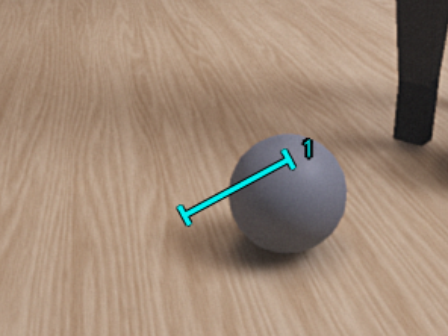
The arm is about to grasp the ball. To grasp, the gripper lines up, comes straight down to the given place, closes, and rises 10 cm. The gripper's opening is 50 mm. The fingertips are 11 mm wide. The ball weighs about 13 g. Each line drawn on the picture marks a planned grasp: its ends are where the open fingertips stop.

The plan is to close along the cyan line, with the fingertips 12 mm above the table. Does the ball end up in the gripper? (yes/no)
no
